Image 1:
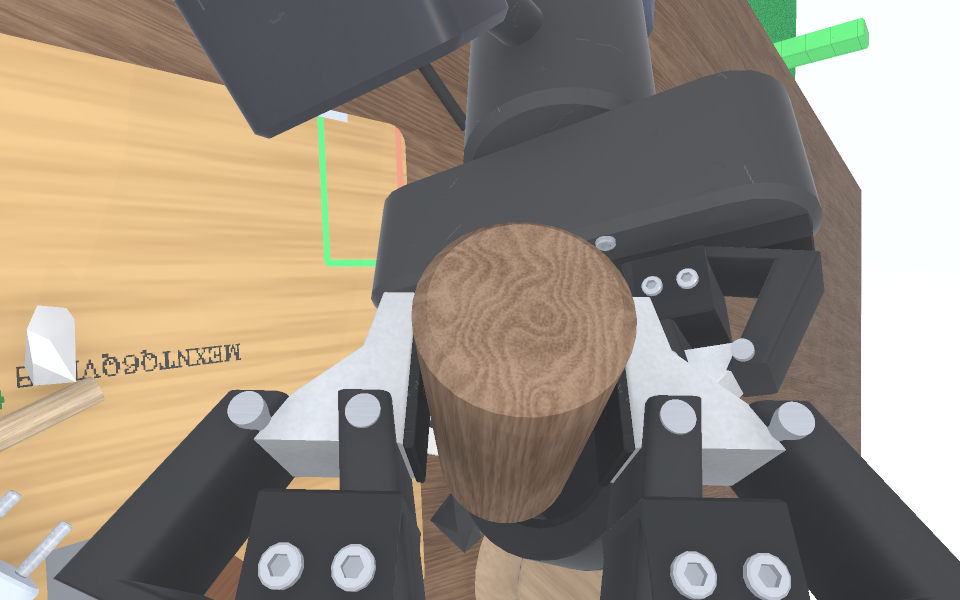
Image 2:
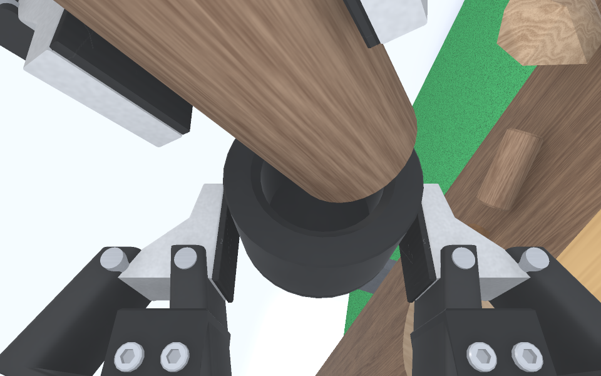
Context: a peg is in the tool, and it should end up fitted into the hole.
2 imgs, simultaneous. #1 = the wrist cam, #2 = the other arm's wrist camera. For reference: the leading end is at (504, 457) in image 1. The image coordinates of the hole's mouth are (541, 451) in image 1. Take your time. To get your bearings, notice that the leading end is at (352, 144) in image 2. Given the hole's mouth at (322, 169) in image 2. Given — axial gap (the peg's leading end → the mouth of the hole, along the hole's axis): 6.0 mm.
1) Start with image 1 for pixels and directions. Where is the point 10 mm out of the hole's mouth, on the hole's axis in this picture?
(521, 439)

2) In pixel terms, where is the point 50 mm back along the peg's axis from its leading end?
(517, 355)

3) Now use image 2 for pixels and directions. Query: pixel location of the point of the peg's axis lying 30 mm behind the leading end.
(270, 45)

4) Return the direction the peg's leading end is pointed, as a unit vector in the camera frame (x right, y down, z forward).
[0.50, 0.38, 0.78]

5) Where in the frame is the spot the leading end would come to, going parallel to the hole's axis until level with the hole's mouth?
(349, 160)

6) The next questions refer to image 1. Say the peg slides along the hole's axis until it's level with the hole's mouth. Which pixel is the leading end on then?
(517, 463)

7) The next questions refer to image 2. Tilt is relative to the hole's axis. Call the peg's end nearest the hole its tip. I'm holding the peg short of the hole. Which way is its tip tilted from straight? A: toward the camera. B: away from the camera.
B

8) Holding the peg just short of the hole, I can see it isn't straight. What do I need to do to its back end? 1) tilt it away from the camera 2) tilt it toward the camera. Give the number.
1

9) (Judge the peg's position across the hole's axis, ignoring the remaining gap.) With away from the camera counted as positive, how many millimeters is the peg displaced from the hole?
3.3 mm

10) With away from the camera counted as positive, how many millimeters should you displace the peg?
-3.3 mm

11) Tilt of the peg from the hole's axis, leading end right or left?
right

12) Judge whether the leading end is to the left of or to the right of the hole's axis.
right

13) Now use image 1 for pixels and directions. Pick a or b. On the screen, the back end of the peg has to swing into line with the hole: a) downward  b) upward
a

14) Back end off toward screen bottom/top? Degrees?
Toward screen top, 16.5°
